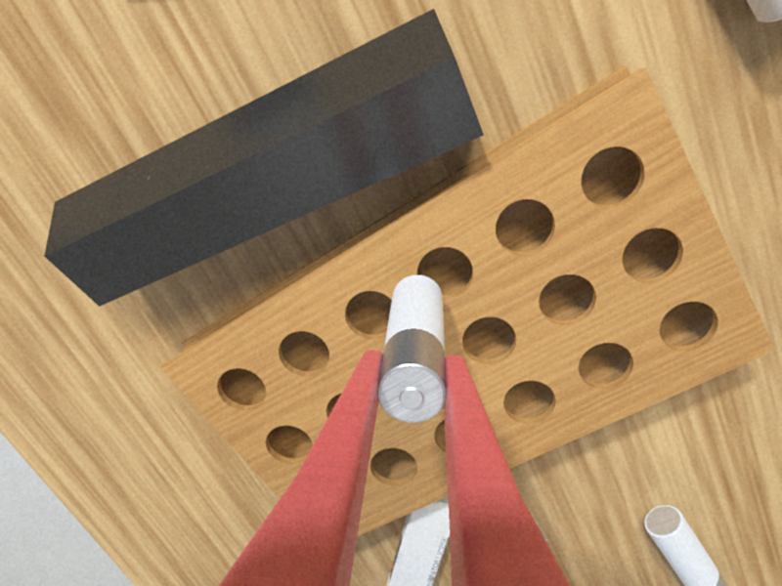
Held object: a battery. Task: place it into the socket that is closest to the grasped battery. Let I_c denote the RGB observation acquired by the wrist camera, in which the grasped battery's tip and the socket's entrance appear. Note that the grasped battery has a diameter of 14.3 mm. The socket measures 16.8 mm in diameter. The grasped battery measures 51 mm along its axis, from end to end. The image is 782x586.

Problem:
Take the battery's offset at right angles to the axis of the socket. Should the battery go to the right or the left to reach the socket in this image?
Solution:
The right
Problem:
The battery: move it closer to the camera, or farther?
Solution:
Closer
